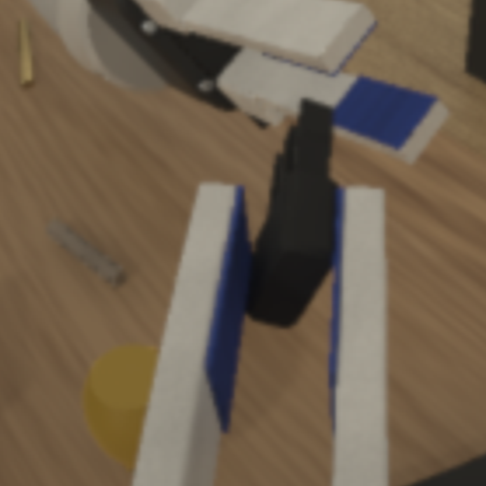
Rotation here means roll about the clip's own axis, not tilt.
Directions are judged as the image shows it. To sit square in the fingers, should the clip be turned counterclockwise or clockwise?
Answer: Counterclockwise
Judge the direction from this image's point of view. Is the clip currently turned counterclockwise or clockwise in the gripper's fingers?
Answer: Clockwise
